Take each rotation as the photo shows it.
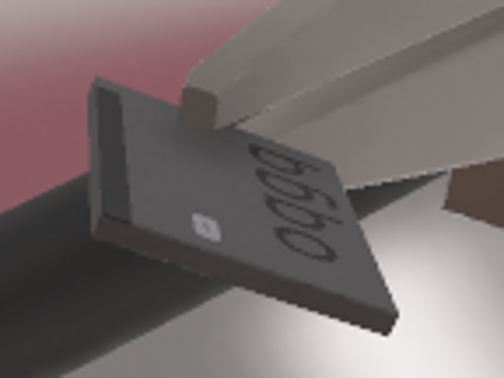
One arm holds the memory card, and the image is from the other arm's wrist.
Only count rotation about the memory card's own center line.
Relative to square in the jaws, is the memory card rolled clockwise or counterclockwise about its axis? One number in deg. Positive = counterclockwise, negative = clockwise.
-14
